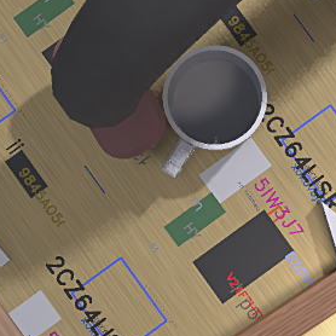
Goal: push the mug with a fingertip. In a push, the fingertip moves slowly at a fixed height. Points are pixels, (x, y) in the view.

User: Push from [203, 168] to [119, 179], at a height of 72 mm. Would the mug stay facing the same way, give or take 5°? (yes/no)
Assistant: no

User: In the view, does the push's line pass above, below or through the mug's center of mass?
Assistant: Below it

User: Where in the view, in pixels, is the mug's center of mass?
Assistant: [211, 107]

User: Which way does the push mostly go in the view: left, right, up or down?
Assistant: left
